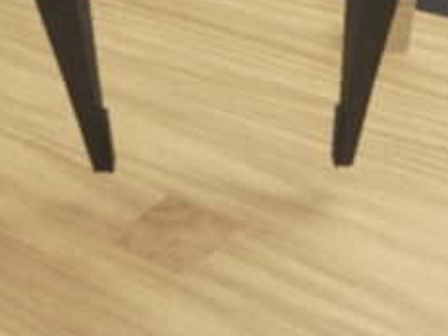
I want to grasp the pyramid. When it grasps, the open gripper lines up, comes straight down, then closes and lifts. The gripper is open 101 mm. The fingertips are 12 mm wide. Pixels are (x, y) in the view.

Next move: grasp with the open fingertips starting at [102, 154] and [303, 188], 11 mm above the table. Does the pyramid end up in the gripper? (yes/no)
no
